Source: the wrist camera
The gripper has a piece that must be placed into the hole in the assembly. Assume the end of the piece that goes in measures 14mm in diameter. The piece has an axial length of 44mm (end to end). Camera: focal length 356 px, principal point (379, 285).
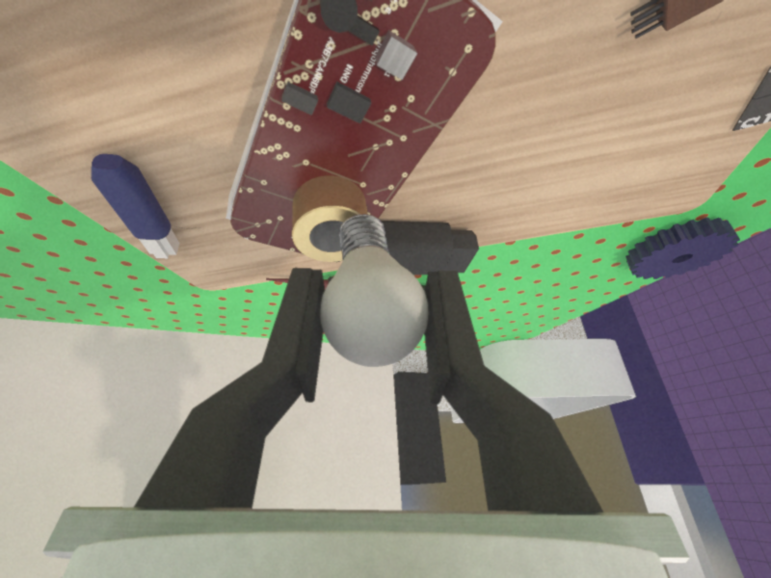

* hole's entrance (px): (332, 237)
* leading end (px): (361, 230)
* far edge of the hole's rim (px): (334, 252)
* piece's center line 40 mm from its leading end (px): (379, 344)
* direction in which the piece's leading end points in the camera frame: [-0.14, -0.78, 0.60]
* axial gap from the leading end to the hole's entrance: 3.1 mm
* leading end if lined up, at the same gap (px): (332, 244)
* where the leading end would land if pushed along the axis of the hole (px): (360, 223)
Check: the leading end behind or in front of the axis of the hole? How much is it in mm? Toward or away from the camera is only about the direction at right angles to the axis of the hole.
in front, 4.9 mm
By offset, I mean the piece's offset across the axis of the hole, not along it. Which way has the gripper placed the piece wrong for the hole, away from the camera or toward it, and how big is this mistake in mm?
Toward the camera, 4.9 mm.
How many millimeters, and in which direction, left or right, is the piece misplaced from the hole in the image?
9.4 mm, right
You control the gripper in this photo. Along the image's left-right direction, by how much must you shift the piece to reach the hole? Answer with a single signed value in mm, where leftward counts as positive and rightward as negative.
+9.4 mm
